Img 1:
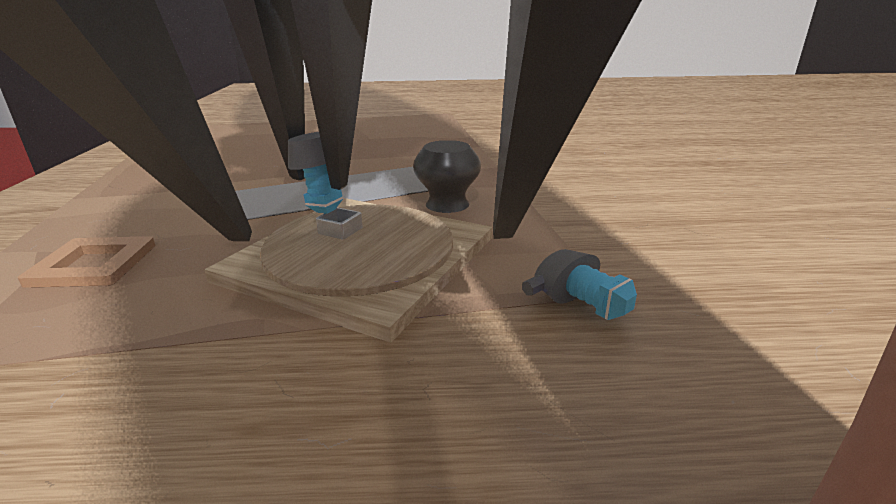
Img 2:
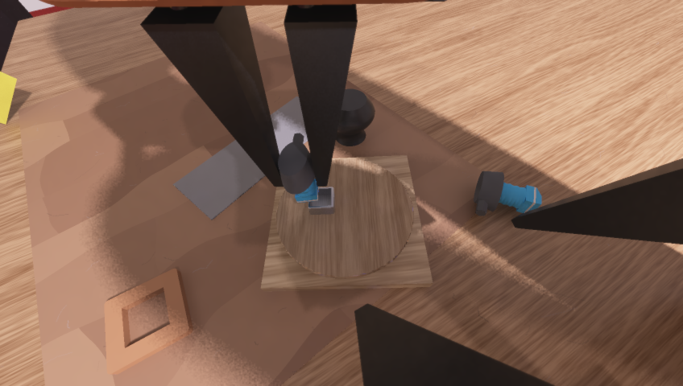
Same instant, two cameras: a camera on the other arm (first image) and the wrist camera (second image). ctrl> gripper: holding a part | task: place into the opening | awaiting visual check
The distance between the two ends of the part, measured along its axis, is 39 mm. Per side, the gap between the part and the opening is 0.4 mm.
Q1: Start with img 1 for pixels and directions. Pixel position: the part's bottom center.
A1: (326, 210)

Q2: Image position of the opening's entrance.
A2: (338, 215)

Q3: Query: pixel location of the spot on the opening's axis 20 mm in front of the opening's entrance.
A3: (334, 177)

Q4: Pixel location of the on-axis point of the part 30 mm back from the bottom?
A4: (314, 153)

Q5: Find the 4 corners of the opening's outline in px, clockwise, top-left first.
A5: (318, 217), (336, 208), (358, 212), (341, 222)

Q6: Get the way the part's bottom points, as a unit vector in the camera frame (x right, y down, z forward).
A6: [0.09, 0.91, 0.39]

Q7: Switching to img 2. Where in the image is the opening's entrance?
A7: (321, 197)

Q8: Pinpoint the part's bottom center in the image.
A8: (310, 197)

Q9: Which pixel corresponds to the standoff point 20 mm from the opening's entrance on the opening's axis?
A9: (317, 178)

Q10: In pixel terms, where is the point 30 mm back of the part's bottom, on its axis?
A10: (297, 167)

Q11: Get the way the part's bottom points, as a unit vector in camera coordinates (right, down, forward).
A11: [0.16, 0.59, 0.79]

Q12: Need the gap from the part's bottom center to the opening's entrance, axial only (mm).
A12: 1.3 mm

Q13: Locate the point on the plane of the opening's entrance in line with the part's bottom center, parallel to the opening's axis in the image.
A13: (310, 198)

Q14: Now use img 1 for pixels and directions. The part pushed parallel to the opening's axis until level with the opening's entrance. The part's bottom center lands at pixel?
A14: (326, 213)

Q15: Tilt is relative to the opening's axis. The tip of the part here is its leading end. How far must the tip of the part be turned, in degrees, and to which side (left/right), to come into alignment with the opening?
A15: 3 degrees, left

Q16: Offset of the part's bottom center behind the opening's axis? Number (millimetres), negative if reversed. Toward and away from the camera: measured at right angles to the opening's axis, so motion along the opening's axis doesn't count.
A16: 4.1

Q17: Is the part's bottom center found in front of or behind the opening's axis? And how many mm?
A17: Behind, 4.1 mm

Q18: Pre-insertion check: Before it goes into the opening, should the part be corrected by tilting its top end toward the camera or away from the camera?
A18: Its top end should be tilted 5° toward the camera.
